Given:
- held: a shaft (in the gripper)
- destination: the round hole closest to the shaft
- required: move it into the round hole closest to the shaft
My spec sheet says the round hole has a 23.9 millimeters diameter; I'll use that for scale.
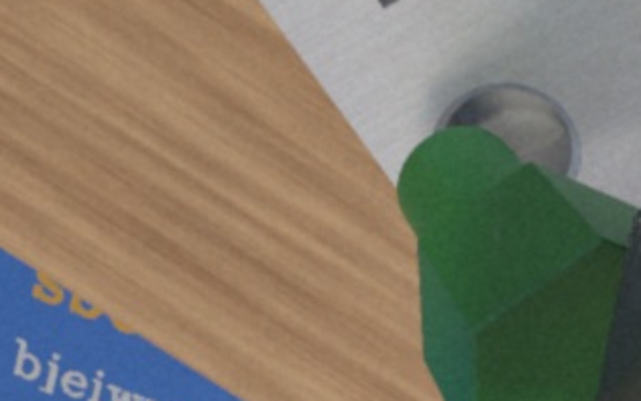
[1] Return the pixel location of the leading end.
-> x=458, y=185
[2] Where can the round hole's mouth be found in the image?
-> x=506, y=154
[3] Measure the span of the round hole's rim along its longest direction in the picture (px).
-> 132
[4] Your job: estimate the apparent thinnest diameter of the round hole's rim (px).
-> 121
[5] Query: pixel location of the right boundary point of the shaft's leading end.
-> x=517, y=188
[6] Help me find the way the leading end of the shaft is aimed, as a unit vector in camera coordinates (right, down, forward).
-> [-0.39, -0.42, 0.82]
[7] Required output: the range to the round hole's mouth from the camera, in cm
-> 20.2 cm
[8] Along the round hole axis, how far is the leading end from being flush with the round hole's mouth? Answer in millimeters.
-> 14.7 mm
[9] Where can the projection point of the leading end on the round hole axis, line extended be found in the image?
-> x=501, y=187
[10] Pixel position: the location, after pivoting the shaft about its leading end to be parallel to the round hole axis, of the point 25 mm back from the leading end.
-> x=443, y=254
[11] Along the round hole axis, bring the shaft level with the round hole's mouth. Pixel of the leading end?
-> x=466, y=152
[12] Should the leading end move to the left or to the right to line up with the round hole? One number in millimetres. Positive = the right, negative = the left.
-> 7.1
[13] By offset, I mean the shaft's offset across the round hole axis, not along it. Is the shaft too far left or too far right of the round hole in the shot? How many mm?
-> Left, 7.1 mm
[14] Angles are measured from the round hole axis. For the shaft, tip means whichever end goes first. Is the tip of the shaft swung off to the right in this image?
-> No.
